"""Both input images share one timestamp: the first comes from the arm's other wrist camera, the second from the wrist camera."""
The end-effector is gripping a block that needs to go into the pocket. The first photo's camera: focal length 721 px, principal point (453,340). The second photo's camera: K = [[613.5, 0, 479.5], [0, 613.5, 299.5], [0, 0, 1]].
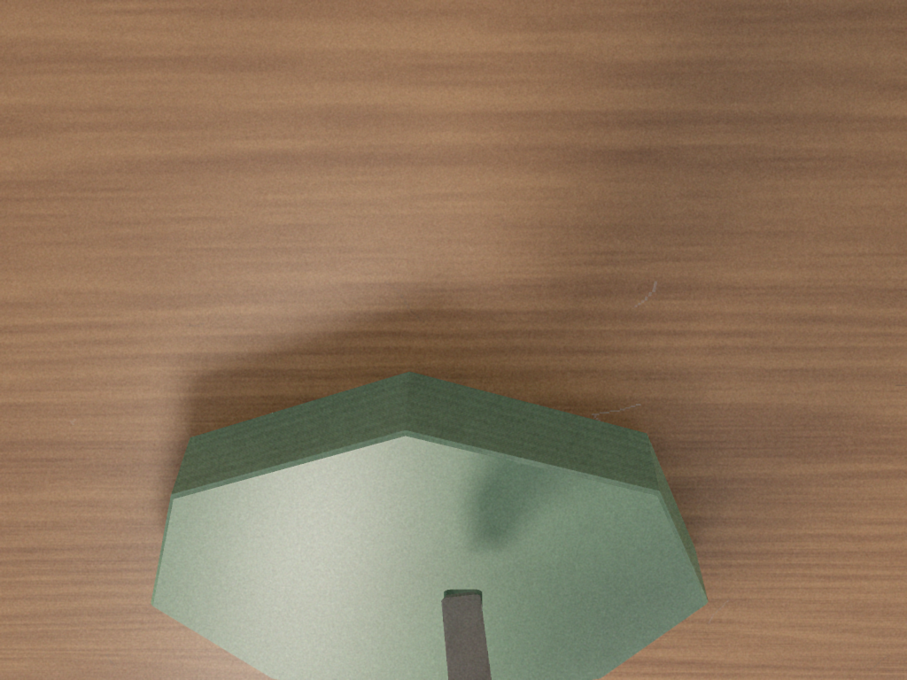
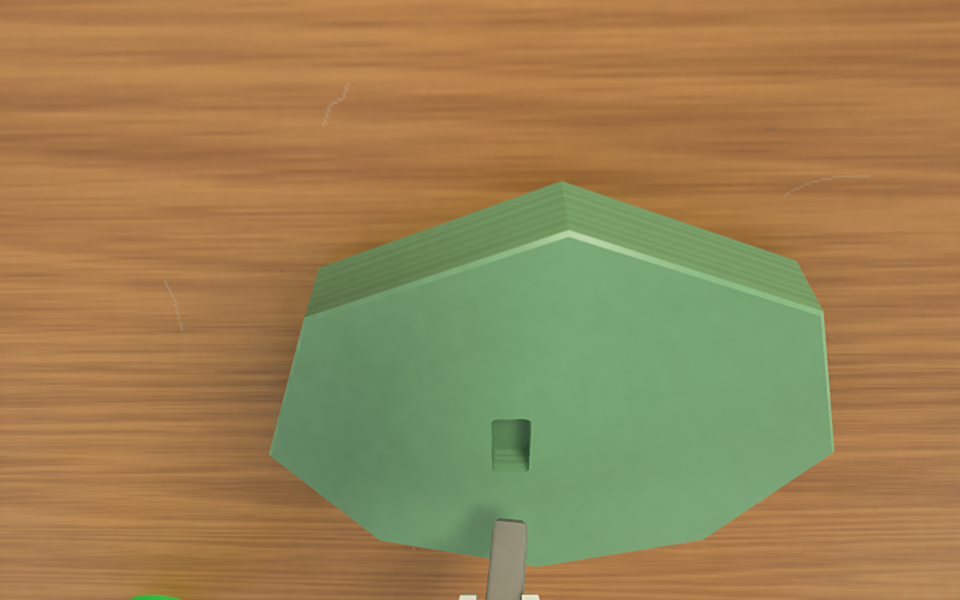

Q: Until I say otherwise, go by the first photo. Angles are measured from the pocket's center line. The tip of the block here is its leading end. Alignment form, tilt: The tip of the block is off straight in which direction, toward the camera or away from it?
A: The tip is off straight by 3° away from the camera.

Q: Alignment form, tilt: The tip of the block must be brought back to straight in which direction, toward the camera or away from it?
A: The tip must be brought back 3° toward the camera.

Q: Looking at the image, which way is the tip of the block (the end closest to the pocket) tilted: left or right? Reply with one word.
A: left

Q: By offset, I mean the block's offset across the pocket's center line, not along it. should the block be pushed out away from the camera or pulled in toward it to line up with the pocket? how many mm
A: pushed out away from the camera, 16 mm

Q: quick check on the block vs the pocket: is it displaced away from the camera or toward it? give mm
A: toward the camera, 16 mm
